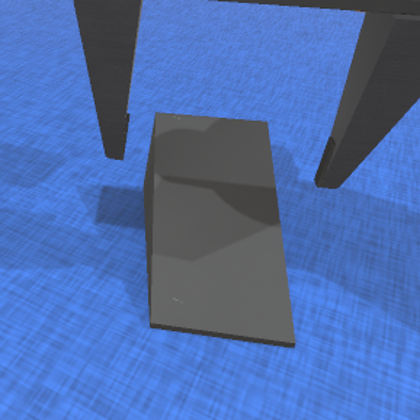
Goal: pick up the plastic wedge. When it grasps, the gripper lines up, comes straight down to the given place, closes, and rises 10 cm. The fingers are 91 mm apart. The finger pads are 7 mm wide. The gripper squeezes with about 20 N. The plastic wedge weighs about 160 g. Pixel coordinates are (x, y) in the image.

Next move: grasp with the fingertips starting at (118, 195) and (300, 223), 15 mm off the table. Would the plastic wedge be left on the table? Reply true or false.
false
